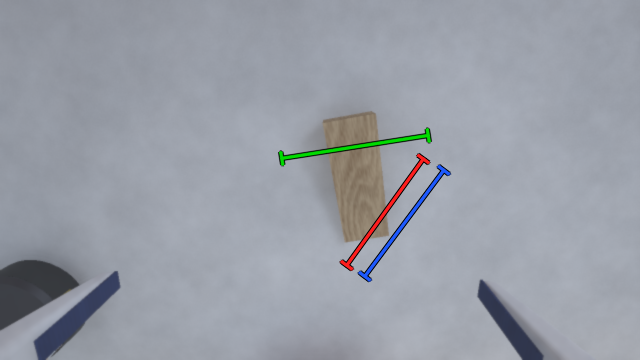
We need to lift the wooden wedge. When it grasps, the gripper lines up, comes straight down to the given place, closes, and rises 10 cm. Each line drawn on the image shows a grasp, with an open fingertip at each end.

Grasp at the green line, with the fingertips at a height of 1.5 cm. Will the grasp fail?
No.
